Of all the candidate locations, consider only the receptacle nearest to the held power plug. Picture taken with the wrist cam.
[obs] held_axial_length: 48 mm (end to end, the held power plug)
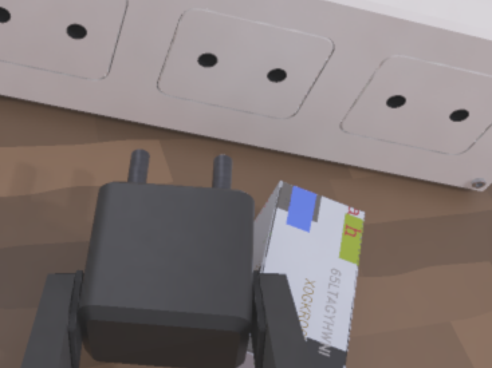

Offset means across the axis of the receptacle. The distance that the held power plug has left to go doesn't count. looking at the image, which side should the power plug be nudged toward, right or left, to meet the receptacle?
right
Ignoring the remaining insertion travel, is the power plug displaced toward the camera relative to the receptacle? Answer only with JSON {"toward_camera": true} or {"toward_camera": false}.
{"toward_camera": true}
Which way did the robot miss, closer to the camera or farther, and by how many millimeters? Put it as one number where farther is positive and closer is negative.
-5.4 mm
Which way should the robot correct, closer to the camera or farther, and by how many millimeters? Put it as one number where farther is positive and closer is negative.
+5.4 mm
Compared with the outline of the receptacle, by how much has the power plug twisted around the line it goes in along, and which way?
Anticlockwise, 14°.
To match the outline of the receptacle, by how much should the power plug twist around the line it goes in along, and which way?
Clockwise, 14°.
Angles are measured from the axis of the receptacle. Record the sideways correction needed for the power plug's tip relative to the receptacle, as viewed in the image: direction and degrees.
Left, 2°
